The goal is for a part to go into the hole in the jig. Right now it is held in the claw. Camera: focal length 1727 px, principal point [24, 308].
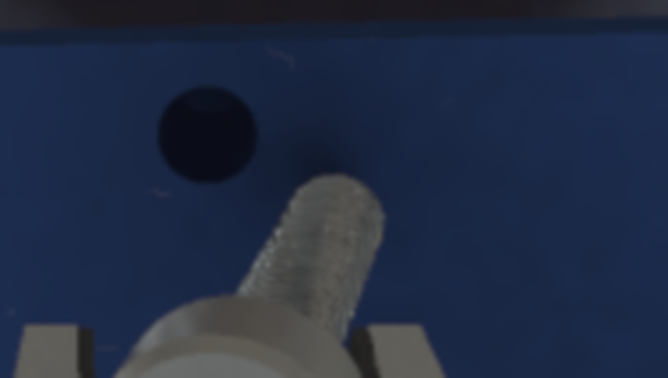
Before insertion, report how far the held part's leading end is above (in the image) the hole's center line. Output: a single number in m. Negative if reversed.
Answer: -0.0063
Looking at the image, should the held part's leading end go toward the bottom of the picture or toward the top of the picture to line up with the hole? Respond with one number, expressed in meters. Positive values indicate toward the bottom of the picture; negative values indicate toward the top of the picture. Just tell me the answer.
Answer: -0.0063
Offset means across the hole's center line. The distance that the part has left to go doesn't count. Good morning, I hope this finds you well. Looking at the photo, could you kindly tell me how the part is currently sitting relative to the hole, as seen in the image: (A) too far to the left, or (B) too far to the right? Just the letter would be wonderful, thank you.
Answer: B
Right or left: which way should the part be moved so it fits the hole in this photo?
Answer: left
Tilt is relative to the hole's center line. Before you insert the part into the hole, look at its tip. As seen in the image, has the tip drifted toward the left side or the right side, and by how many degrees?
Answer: The right side, 10 degrees
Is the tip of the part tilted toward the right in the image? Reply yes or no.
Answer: yes
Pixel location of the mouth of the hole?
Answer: [207, 135]
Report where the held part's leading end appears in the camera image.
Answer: [335, 219]
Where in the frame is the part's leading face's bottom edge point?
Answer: [333, 264]
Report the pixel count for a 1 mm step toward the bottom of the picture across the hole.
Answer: 9.1
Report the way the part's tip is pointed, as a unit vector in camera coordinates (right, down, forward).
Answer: [0.29, -0.32, 0.90]
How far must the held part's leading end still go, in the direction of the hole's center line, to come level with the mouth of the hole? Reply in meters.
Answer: Hard to tell from nearly end-on: probably 0.0030 to 0.0230 m. A side view would help.
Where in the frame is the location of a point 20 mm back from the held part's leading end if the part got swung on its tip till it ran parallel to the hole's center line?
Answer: [347, 277]
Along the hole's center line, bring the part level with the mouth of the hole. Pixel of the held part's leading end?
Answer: [331, 195]
